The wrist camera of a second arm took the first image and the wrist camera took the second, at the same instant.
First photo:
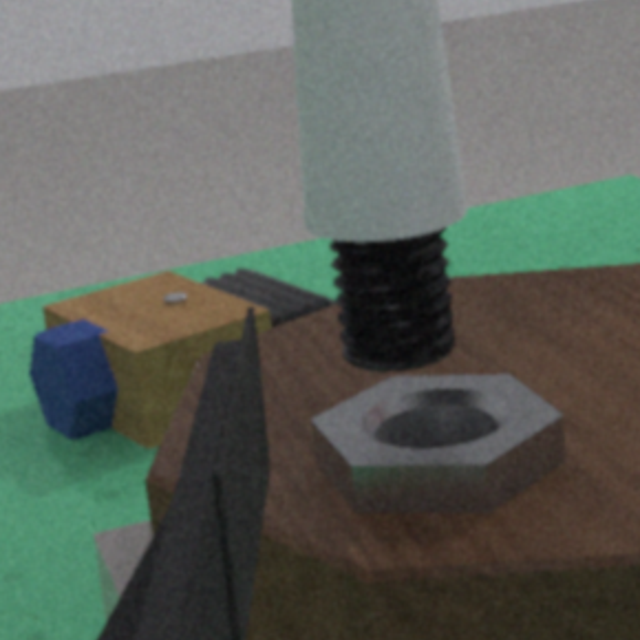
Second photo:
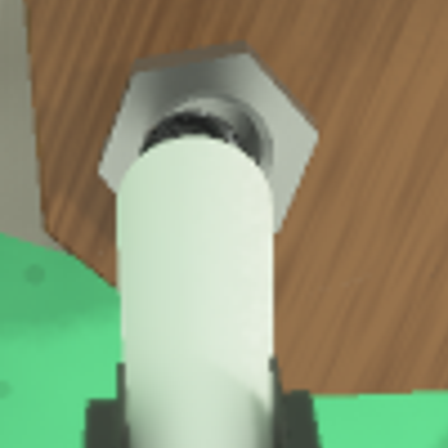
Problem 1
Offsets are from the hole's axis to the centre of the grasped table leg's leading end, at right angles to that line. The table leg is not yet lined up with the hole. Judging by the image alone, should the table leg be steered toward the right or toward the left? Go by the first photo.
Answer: Toward the right
